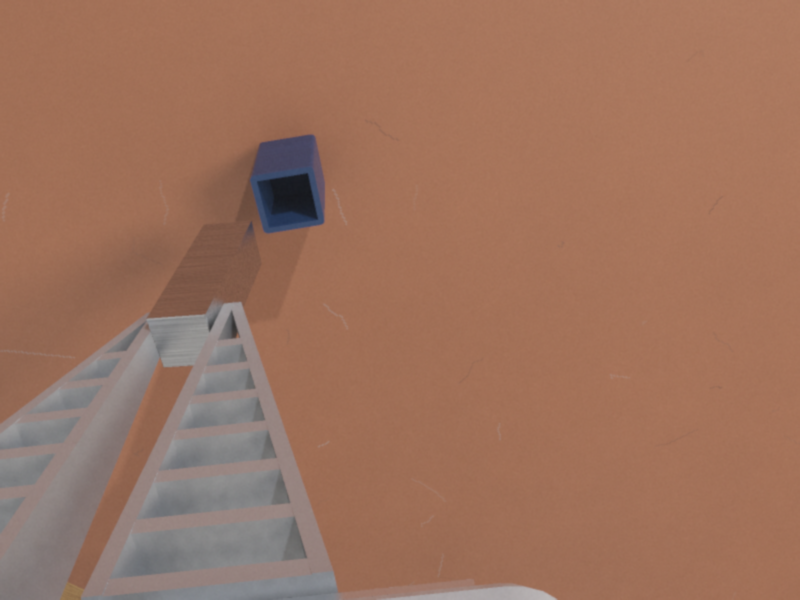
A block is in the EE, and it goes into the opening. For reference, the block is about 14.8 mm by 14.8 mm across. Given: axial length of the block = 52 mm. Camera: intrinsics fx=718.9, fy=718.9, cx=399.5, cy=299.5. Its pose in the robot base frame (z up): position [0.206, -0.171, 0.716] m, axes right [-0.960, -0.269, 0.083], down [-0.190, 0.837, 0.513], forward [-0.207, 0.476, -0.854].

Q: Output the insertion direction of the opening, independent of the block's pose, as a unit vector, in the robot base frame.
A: [0.00, 0.00, -1.00]
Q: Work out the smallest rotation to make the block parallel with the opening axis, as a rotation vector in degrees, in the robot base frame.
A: [3, -6, 0]
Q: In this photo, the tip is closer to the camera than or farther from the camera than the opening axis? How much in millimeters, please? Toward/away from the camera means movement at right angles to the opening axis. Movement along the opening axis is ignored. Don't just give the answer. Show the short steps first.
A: Tip at [233, 243], opening at [288, 200]
Gap along the axis ≈ 2.8 mm
Pushed straight in, it lands at [234, 239]
Its miss has a component of 49.1 px farther from the camera
Scale that way ≈ 2.96 px/mm
Offset = 49.1 / 2.96 = 16.6 mm
Answer: 16.6 mm farther
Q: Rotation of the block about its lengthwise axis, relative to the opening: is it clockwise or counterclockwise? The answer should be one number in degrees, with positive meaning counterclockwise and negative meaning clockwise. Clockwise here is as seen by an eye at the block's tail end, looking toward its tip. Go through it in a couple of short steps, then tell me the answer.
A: Across its tip, its midline runs from [210, 245] to [256, 241]
Matched to the opening, that would run from [210, 246] to [256, 241]
So it's rolled about 2° clockwise
Answer: -2
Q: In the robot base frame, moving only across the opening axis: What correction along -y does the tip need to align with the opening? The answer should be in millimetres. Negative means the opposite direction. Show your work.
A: Move right ≈ 13.5 mm, along [-1.00, 0.00, 0.00]
Move farther from the camera ≈ -16.6 mm, along [0.00, 1.00, 0.00]
y: 13.5 × 0.0 + -16.6 × 1.0 = -16.6 mm
Answer: 16.6
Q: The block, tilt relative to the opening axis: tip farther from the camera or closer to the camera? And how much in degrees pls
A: 3 degrees closer
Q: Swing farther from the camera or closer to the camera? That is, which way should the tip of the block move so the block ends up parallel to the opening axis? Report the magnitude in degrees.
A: 3 degrees farther
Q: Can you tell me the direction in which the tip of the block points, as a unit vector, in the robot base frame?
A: [-0.11, -0.05, -0.99]
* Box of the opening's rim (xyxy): [256, 172, 318, 227]
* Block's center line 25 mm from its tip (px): [212, 285]
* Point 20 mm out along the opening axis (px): [284, 229]
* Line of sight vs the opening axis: 23 degrees
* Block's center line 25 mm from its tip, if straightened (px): [223, 283]
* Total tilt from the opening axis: 7 degrees
